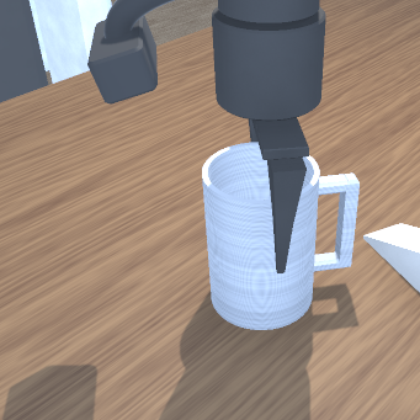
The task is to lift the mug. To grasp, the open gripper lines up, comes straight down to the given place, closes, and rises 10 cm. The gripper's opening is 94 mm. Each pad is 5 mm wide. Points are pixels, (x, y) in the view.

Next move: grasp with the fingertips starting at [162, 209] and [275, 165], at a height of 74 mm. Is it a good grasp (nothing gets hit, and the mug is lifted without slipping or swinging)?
No
